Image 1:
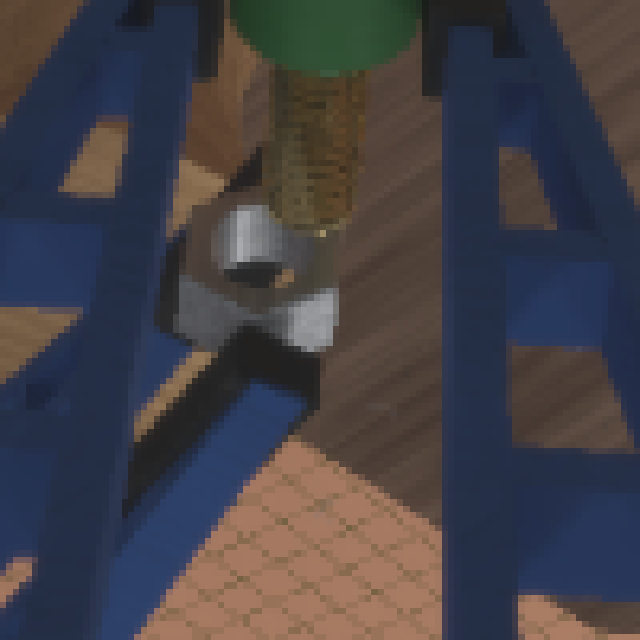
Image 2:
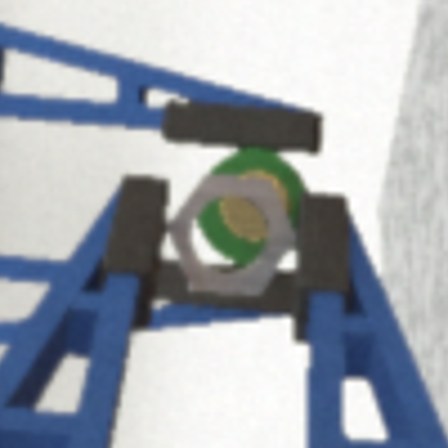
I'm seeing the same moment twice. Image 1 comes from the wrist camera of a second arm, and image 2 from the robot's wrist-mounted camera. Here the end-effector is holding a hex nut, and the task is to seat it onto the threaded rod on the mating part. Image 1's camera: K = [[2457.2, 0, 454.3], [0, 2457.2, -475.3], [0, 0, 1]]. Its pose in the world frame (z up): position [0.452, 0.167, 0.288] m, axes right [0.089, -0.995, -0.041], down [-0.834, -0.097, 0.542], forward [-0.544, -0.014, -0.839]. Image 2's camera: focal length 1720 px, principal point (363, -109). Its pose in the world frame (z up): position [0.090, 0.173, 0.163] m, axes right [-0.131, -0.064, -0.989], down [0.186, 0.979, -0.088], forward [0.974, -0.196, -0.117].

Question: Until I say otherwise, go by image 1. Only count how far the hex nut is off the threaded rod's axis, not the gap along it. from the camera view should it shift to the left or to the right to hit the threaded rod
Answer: to the right
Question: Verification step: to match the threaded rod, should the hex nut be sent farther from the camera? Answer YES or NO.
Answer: YES
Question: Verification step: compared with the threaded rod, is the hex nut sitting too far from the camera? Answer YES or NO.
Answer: NO
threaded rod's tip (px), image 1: (309, 201)
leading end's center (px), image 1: (262, 245)
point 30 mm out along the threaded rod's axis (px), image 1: (288, 448)
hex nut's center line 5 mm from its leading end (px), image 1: (259, 286)
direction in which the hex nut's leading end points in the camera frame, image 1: [0.09, -0.84, -0.54]
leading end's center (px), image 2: (228, 233)
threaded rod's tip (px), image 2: (255, 205)
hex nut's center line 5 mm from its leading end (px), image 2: (231, 234)
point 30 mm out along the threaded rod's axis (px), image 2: (259, 201)
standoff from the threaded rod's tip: 2.6 mm
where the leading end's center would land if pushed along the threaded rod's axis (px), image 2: (229, 233)
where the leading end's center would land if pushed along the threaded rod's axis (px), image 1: (264, 222)
